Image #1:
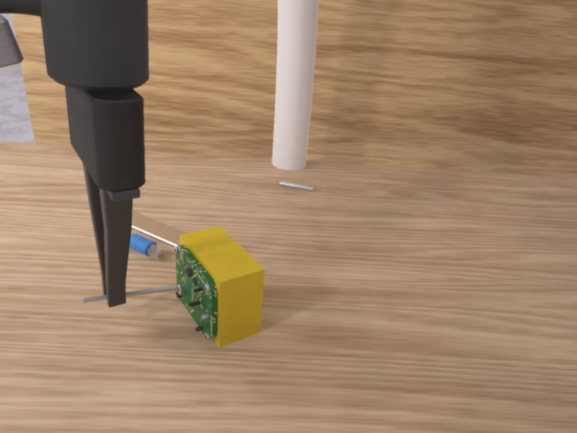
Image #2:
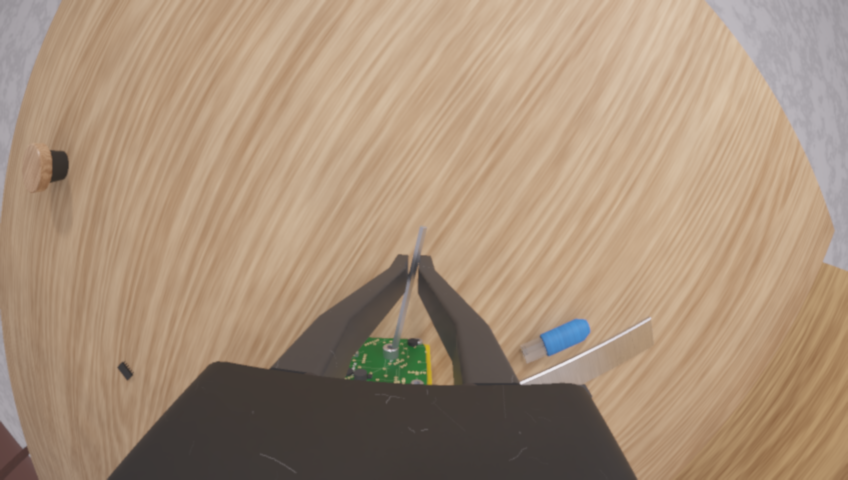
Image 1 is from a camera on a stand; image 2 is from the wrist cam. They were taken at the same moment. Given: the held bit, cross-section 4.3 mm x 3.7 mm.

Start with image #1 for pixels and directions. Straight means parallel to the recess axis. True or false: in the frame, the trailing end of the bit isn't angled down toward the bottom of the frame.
True

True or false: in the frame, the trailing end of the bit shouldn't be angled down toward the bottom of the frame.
False

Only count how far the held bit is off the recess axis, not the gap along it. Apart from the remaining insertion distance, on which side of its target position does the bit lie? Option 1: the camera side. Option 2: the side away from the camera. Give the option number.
2

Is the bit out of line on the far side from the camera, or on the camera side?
On the far side from the camera, 1.2 mm.

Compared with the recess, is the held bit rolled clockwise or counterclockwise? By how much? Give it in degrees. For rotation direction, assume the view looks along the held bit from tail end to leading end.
Unclear from this view: probably between 33.0 deg clockwise and 13.0 deg counterclockwise. I'd look again from closer, or from another side.

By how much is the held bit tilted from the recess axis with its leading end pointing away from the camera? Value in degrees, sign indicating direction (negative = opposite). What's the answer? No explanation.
-7.8
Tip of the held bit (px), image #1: (176, 287)
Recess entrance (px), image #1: (178, 289)
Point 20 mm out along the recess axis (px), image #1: (154, 296)
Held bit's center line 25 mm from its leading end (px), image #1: (145, 291)
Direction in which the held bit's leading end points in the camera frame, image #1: [0.92, -0.08, 0.38]
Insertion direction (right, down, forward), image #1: [0.83, -0.20, 0.52]
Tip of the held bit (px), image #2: (394, 347)
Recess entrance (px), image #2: (390, 346)
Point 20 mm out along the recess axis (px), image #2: (390, 315)
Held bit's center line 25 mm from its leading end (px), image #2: (403, 309)
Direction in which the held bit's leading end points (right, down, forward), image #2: [-0.23, 0.94, 0.24]
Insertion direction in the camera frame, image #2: [-0.03, 0.98, 0.21]
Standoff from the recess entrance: 0.5 mm
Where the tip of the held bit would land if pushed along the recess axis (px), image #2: (394, 347)
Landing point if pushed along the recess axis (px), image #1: (177, 287)

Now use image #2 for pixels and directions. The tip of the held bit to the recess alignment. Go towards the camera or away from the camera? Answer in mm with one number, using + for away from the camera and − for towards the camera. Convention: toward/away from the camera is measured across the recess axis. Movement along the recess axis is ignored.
1.2
